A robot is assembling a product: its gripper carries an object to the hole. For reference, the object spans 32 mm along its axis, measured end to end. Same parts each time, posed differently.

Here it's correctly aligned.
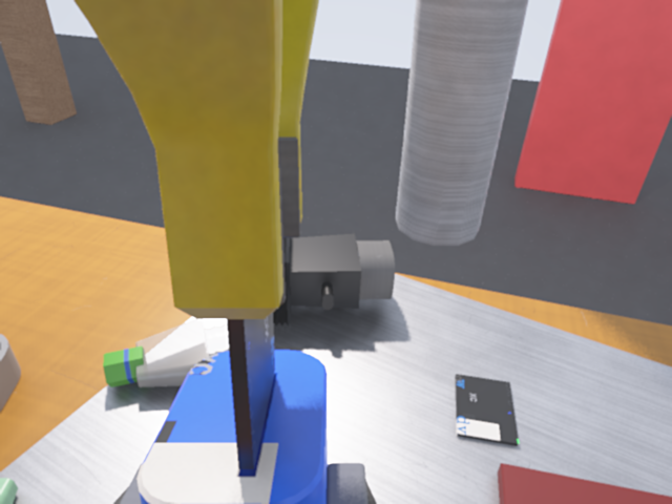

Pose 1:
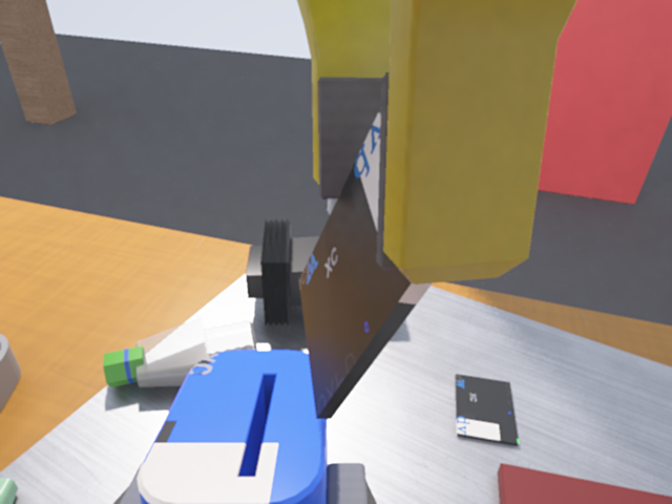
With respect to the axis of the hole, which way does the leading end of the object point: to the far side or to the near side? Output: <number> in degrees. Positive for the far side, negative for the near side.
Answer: 26

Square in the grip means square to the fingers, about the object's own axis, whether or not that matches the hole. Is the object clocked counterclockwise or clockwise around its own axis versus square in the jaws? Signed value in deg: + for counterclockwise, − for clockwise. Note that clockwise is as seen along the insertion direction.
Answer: 5

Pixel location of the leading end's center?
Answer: (312,343)

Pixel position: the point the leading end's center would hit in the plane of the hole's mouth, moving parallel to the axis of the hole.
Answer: (314,416)

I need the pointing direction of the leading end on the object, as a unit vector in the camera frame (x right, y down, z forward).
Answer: [-0.36, 0.69, 0.63]

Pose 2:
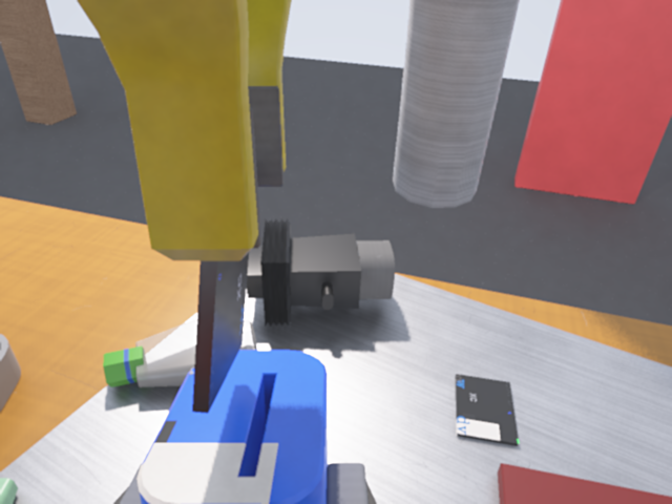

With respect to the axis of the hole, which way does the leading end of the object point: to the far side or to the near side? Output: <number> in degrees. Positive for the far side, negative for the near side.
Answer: -7

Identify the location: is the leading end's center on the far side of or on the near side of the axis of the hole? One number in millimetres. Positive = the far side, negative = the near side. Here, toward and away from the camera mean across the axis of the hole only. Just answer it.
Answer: 1

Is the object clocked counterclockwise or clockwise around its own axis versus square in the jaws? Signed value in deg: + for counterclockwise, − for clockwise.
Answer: -1

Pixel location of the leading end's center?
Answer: (221,373)

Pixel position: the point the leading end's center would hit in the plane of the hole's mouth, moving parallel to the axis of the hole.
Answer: (225,416)

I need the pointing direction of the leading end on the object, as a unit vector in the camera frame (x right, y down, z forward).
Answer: [-0.10, 0.98, 0.18]

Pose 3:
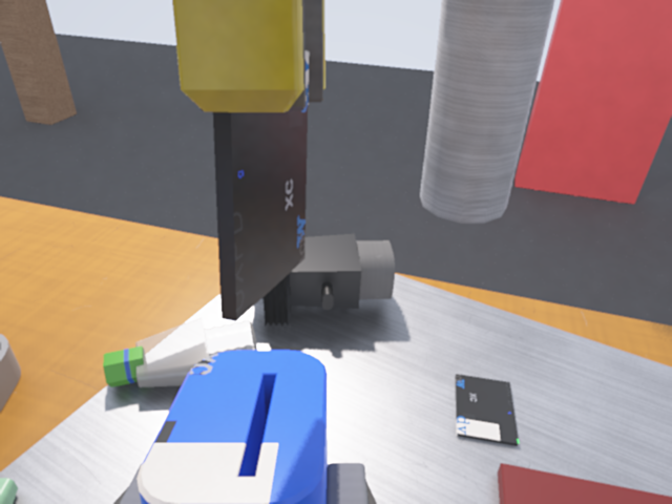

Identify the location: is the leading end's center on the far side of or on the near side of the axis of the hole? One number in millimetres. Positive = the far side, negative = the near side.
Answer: 0

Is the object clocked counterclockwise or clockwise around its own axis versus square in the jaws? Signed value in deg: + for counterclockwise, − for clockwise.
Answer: -14

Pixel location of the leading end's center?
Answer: (269,285)

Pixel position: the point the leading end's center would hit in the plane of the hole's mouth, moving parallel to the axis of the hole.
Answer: (275,414)

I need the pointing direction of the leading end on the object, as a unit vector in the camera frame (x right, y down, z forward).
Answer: [-0.04, 0.95, 0.32]

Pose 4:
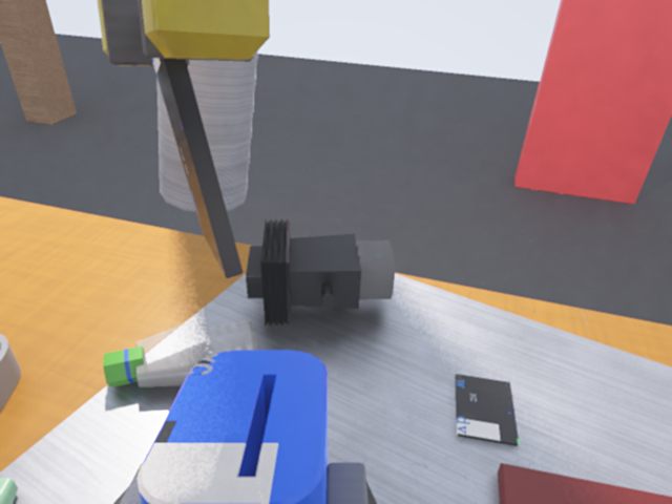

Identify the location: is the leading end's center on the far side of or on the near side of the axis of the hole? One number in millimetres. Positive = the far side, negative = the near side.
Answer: 1

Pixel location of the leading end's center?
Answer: (220,251)

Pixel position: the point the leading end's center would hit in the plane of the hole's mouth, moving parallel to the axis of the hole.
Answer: (233,415)

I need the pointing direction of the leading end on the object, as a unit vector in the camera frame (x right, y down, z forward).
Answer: [0.18, 0.93, 0.33]
